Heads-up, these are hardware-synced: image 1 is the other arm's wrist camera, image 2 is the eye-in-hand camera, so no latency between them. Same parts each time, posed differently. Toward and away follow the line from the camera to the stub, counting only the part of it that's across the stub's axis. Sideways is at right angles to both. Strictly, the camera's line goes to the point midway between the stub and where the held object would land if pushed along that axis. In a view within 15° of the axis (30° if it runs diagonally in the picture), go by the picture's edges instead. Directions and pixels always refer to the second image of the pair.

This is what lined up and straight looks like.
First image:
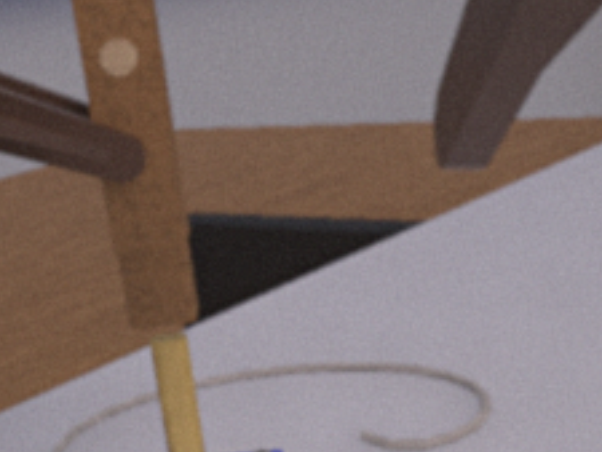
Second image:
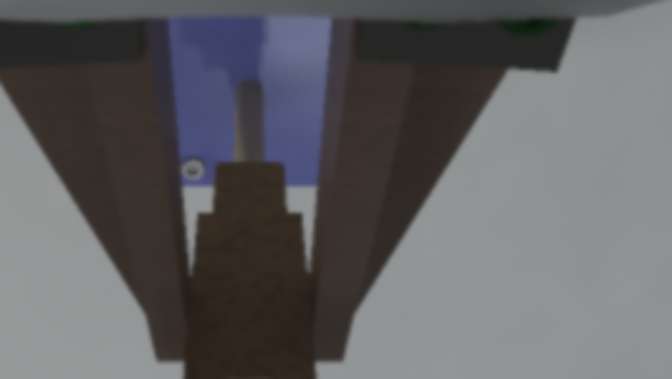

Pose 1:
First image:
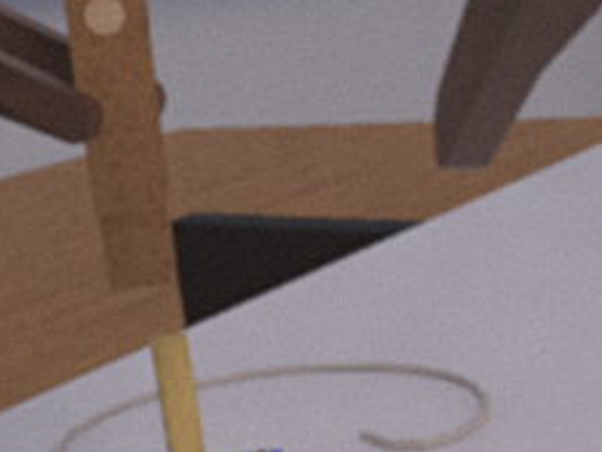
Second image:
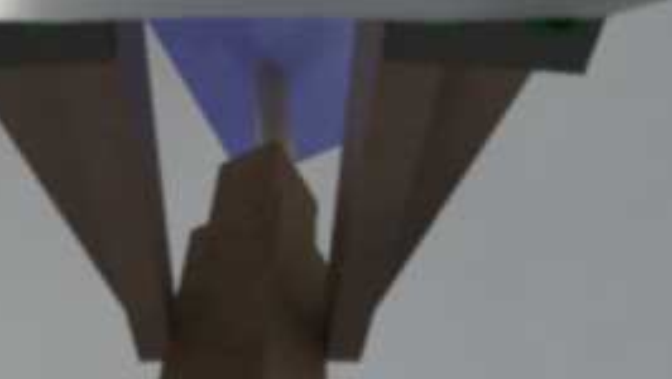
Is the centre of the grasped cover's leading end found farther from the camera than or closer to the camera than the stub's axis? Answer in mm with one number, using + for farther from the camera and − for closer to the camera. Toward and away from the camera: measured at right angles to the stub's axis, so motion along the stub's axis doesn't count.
-3

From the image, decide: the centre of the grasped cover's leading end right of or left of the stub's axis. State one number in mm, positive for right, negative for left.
-2

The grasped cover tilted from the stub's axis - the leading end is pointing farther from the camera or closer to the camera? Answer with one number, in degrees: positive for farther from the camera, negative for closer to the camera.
-5

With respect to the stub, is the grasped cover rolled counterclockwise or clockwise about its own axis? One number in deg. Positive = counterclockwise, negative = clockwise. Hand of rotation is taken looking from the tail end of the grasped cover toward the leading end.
3

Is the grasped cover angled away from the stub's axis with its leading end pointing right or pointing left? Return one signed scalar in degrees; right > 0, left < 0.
5
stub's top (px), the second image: [276, 161]

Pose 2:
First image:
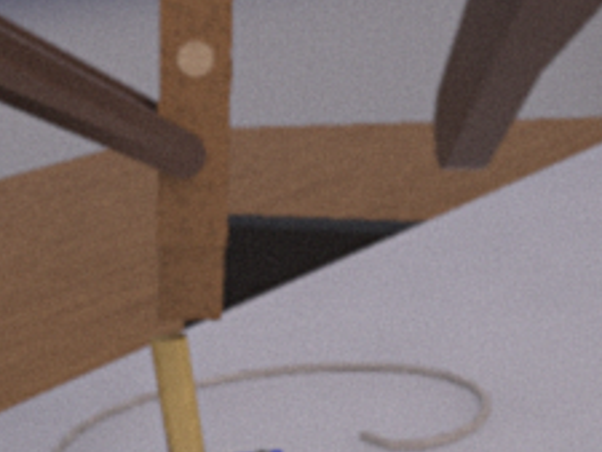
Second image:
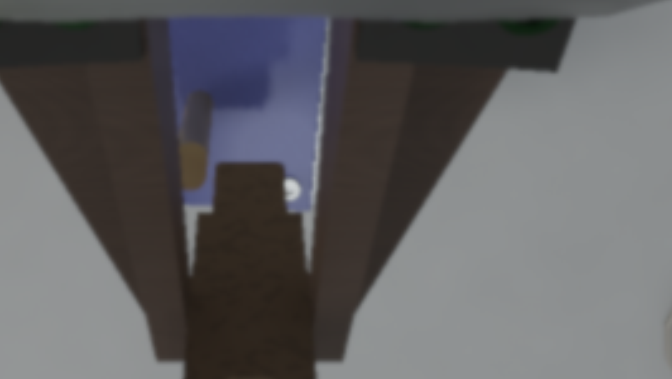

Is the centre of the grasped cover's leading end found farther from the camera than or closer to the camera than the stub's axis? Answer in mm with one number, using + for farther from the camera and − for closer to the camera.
5

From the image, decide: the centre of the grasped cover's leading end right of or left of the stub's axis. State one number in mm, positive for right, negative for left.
11

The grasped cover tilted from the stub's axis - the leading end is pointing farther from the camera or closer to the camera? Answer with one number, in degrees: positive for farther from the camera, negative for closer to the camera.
-10

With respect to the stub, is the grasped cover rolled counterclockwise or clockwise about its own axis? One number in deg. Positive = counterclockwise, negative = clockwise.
3

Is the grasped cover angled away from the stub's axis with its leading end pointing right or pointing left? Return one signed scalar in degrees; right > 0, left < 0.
0
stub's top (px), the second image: [190, 166]

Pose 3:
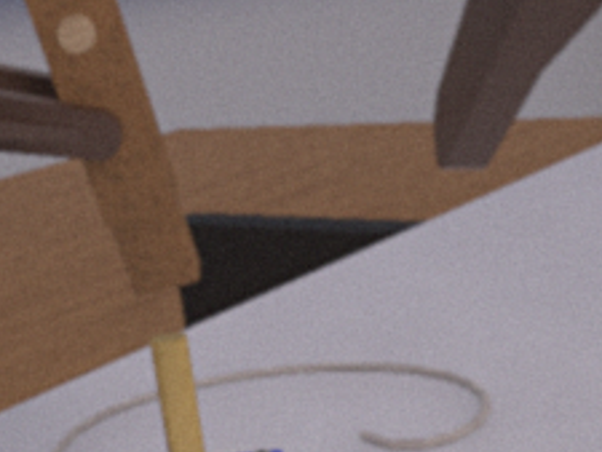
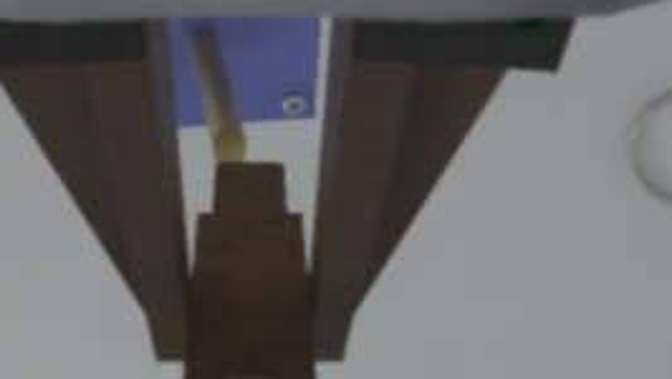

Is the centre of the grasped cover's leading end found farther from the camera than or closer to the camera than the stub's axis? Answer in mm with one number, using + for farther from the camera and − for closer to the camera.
2

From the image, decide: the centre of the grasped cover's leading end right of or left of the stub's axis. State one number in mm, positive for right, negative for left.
1

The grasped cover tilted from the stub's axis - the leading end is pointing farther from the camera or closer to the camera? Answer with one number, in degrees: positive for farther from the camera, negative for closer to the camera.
10

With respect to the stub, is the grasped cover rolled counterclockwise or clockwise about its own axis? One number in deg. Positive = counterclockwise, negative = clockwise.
0

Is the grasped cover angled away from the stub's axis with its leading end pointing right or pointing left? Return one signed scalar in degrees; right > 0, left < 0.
7
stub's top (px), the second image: [230, 148]

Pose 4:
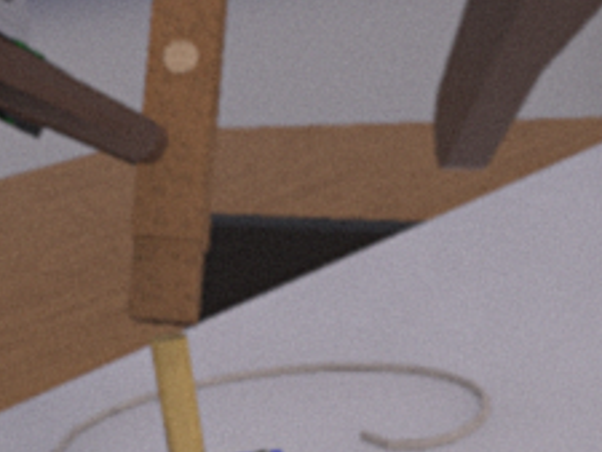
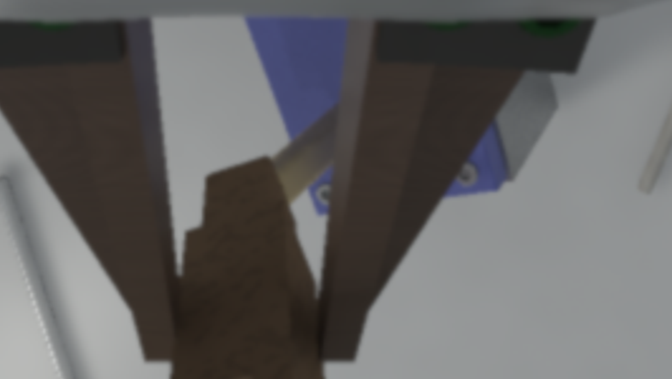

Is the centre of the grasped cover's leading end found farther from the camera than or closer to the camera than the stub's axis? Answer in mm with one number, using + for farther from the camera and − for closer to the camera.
1

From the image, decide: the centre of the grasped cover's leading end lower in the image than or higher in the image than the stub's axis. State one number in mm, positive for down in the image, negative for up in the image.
-1

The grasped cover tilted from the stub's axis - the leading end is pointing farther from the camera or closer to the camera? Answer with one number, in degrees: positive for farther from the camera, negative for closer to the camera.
17

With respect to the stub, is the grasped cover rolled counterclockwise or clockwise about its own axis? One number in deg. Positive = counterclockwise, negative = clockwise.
-3

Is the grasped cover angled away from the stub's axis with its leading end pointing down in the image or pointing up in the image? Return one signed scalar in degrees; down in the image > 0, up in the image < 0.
-21
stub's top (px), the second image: [269, 191]
